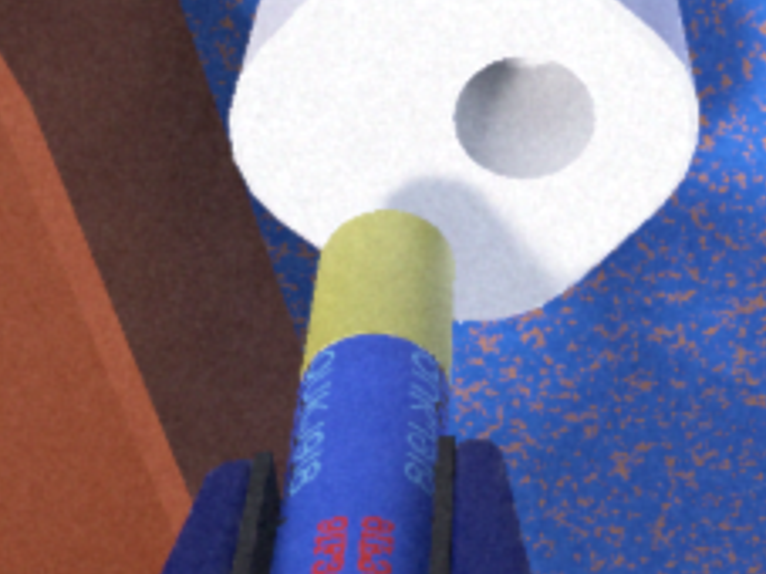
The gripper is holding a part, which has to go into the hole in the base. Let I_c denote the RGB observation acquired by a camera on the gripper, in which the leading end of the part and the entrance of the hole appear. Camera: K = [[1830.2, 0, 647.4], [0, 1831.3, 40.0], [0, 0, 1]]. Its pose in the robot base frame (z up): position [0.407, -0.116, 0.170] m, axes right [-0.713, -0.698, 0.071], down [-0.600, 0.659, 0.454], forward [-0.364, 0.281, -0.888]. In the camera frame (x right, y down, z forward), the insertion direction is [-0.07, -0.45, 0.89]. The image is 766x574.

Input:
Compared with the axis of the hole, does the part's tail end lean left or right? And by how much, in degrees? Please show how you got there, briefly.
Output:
Tip at [387, 263]
30 mm back along its center line: [361, 529]
If it were straight, that would be at [361, 529]
The difference has a component of 0.0 px left
At about 15.92 px/mm, that's 0.0 / 15.92 = 0.0 mm
Its tail end leans asin(0.0 / 30) = 0° that way
Answer: 0 deg

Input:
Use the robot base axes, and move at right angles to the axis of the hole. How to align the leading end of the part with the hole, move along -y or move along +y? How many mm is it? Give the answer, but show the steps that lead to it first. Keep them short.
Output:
Move right ≈ 10.5 mm, along [-0.77, -0.64, 0.00]
Move to the far side ≈ -6.6 mm, along [-0.64, 0.77, 0.00]
y: 10.5 × -0.64 + -6.6 × 0.77 = -11.8 mm
Answer: 11.8 mm -y

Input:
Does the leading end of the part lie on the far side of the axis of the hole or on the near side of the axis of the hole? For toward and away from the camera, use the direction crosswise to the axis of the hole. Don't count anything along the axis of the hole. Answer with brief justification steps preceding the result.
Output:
Tip at [387, 263], hole at [524, 118]
Gap along the axis ≈ 12.0 mm
Pushed straight in, it lands at [395, 183]
Its miss has a component of 68.6 px to the far side
Scale that way ≈ 10.38 px/mm
Offset = 68.6 / 10.38 = 6.6 mm
Answer: far side

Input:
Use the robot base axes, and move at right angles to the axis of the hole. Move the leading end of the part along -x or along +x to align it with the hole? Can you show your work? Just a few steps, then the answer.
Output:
Move right ≈ 10.5 mm, along [-0.77, -0.64, 0.00]
Move to the far side ≈ -6.6 mm, along [-0.64, 0.77, 0.00]
x: 10.5 × -0.77 + -6.6 × -0.64 = -3.9 mm
Answer: -x

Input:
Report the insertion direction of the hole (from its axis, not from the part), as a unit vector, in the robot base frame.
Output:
[0.00, 0.00, -1.00]

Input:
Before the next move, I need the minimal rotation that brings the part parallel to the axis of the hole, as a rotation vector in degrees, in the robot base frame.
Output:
[0, 0, 0]

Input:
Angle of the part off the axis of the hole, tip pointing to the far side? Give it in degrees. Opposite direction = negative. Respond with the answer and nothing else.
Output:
0
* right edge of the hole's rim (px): [596, 121]
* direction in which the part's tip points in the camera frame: [-0.07, -0.45, 0.89]
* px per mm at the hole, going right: 12.1
